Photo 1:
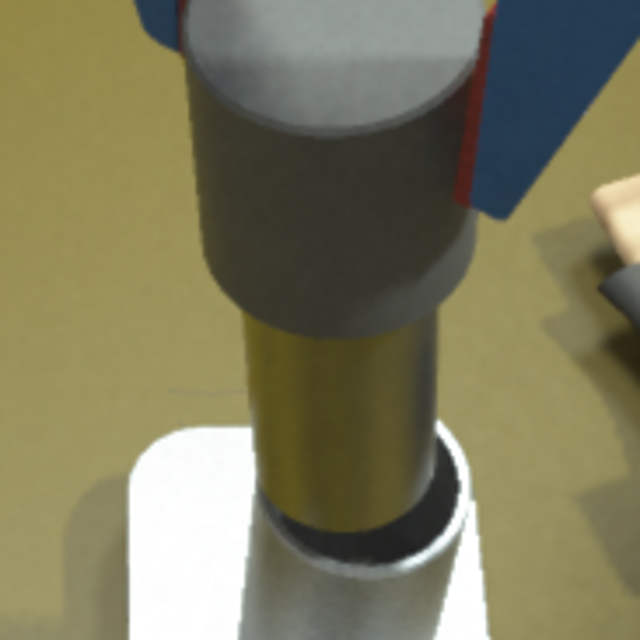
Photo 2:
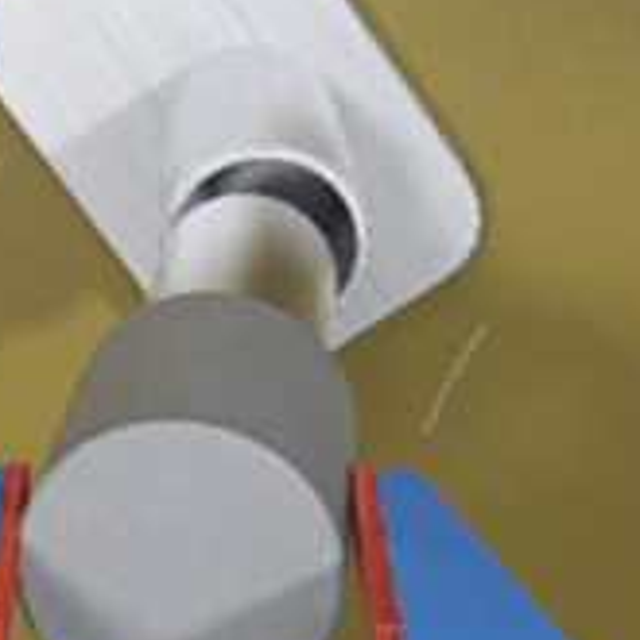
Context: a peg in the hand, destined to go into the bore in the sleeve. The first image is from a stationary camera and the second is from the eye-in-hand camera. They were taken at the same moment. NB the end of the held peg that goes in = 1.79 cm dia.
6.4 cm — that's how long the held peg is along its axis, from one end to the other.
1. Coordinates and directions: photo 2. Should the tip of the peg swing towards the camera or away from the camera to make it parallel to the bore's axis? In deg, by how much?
Towards, 1°

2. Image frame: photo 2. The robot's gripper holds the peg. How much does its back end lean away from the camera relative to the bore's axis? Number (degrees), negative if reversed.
-1

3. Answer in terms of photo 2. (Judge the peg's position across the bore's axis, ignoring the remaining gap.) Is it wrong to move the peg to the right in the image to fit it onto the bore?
No

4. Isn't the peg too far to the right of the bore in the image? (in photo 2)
No

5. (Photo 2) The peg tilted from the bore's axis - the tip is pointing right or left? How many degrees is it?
Right, 7°

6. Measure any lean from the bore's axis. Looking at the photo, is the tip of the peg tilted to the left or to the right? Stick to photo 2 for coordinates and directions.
To the right.
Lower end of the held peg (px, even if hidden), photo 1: (344, 465)
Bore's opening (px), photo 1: (363, 480)
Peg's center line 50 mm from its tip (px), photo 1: (336, 135)
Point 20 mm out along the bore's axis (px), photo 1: (383, 375)
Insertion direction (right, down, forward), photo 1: [0.00, 0.55, 0.83]
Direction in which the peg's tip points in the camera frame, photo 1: [0.09, 0.60, 0.79]
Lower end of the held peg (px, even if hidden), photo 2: (248, 272)
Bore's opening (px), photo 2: (264, 246)
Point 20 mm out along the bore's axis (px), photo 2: (273, 317)
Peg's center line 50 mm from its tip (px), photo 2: (197, 489)
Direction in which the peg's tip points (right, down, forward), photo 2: [0.11, -0.28, 0.95]
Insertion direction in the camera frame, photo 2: [-0.01, -0.28, 0.96]
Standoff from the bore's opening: 4 mm
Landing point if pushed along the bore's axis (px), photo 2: (247, 260)
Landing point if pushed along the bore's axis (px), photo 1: (341, 482)
